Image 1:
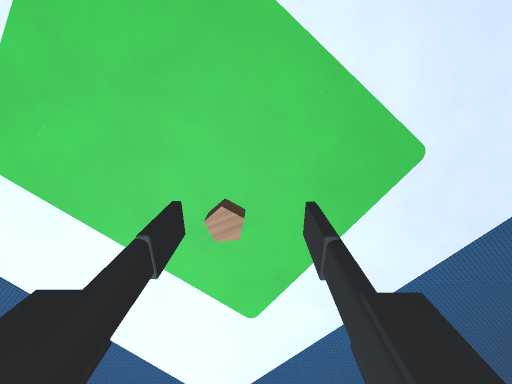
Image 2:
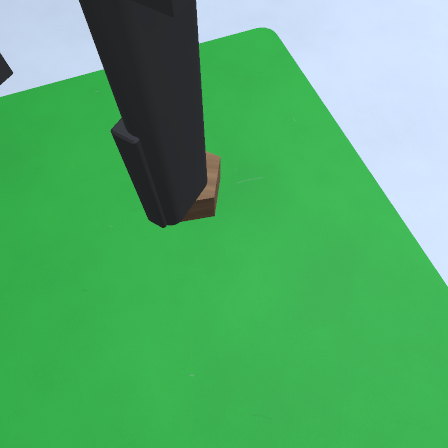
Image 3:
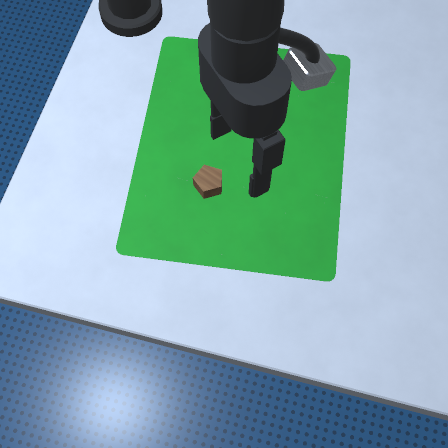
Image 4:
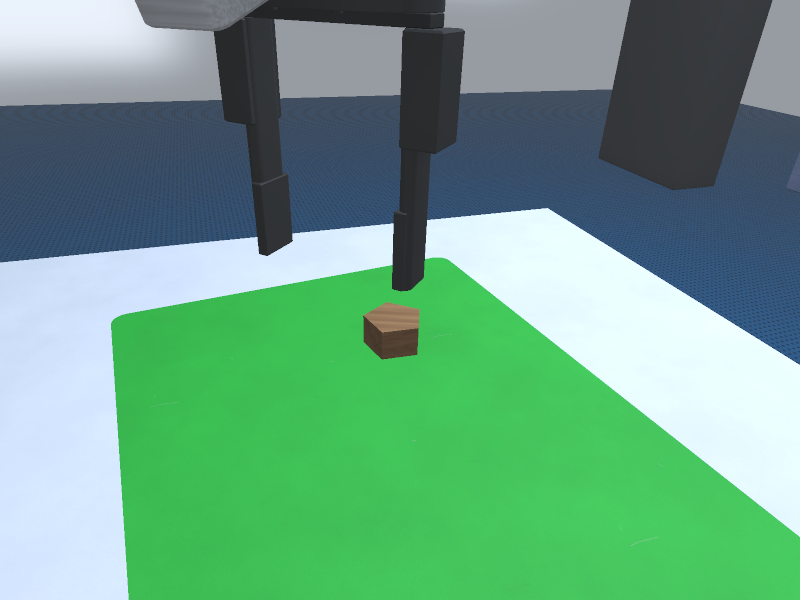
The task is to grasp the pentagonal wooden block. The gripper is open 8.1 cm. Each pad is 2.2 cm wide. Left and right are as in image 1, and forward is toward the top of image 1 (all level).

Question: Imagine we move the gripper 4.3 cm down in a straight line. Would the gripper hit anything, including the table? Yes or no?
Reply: No
